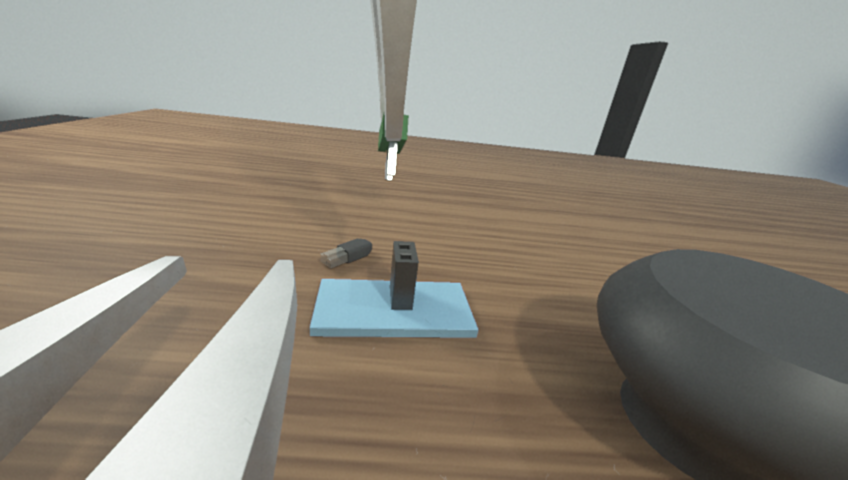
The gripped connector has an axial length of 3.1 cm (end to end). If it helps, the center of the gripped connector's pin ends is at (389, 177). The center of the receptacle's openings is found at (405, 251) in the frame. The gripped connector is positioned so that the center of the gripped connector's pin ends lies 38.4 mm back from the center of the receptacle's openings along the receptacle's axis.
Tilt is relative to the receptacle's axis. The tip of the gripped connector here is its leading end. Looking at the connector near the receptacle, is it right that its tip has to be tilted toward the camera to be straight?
No
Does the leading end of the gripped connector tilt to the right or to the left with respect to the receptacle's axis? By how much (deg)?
1.0° right
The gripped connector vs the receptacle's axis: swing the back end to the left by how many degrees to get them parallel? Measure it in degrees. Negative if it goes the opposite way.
-1.0
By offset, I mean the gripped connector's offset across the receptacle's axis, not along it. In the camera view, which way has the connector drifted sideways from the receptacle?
To the left
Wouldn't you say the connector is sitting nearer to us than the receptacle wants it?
No
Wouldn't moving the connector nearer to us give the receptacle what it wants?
Yes
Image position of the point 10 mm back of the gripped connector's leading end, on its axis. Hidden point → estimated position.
(390, 159)
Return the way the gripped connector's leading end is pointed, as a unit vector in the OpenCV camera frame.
[-0.07, 1.00, -0.05]
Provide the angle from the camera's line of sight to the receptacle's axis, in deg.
61.9
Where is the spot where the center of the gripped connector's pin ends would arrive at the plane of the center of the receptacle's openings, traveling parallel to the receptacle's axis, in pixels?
(384, 240)
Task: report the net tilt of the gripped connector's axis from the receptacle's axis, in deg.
30.1
